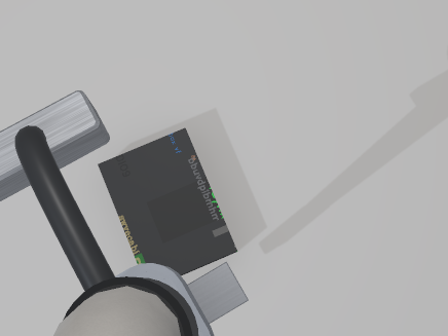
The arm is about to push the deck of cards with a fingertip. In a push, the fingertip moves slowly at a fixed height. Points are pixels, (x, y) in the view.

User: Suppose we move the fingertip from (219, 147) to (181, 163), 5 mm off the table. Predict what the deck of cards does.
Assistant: It slides, and turns counterclockwise by about 15° (seen from above).
